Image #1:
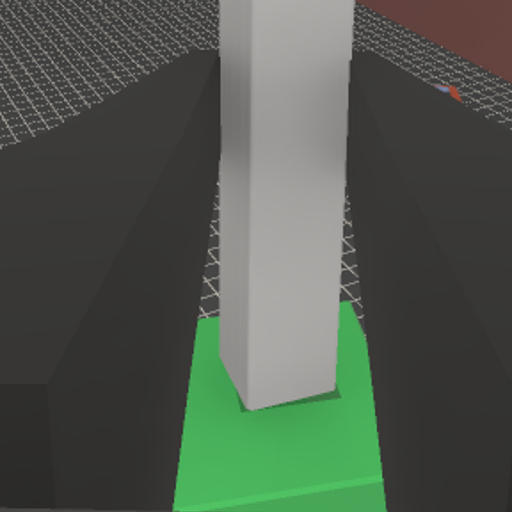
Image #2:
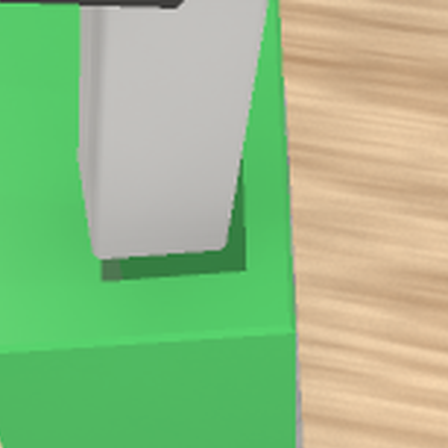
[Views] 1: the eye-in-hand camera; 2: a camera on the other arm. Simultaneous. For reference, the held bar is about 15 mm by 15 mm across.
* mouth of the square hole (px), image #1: [280, 365]
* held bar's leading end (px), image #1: [275, 370]
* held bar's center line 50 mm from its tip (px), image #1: [283, 79]
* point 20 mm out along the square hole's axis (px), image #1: [287, 272]
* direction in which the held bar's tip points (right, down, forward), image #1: [-0.01, 0.95, 0.31]
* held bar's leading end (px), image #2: [151, 200]
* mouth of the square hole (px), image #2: [172, 217]
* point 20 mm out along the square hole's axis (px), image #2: [155, 76]
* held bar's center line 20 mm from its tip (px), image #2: [164, 55]
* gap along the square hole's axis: 0.0016 m
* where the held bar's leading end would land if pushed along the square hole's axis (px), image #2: [152, 209]
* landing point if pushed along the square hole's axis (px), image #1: [275, 377]
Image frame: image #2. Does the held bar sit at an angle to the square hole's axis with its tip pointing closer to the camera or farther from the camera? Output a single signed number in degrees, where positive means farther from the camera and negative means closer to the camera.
1
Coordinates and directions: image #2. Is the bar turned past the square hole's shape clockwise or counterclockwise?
counterclockwise
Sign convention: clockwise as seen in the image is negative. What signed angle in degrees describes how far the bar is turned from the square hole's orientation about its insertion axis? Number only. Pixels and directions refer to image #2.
8
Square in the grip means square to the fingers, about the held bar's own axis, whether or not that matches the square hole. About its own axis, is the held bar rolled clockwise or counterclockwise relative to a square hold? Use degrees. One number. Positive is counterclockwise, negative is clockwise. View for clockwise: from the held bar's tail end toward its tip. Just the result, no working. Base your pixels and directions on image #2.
22
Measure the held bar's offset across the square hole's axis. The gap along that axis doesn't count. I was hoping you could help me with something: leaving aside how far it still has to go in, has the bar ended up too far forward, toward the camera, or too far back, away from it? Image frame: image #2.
back
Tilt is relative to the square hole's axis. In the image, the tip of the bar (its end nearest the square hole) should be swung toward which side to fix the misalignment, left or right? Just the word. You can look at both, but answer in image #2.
right
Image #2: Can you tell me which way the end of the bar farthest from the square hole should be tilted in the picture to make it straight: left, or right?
Left
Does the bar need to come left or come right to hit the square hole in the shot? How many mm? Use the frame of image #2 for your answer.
Right, 2.1 mm
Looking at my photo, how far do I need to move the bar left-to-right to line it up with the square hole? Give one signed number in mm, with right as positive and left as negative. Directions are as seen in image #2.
+2.1 mm
